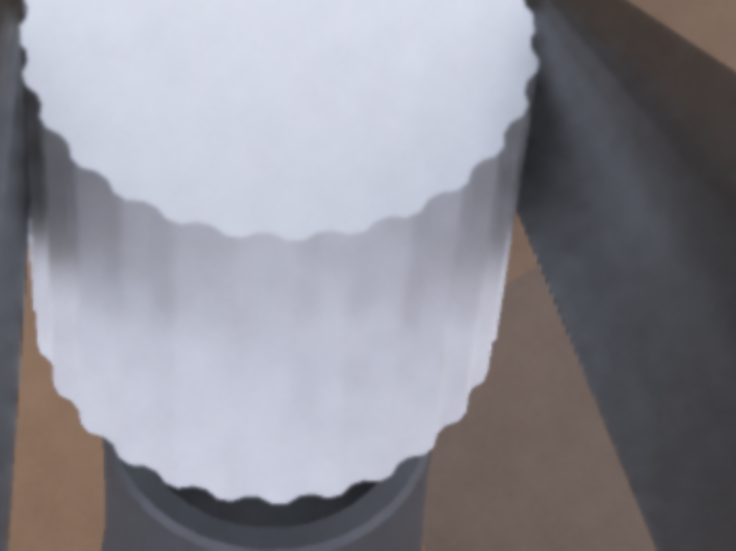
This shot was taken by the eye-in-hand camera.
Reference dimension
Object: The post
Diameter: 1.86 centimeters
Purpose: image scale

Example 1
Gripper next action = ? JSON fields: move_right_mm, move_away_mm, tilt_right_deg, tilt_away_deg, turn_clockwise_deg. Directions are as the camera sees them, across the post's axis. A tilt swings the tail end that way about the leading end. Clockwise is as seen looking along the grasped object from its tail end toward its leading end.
{"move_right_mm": 0.4, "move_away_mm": 0.1, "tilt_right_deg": 0, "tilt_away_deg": 0, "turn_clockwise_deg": 0}
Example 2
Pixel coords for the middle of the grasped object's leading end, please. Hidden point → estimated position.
(265, 296)
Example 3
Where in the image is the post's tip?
(268, 405)
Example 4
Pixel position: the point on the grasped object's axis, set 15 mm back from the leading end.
(274, 117)
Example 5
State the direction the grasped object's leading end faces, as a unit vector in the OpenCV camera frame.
[-0.02, 0.73, 0.68]
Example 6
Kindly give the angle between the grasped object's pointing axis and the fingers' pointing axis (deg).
58
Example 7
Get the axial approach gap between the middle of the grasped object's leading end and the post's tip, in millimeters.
10
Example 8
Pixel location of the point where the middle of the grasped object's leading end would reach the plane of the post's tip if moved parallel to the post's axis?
(261, 405)
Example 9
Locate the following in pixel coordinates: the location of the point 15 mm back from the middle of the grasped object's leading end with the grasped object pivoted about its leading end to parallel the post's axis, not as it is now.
(273, 117)
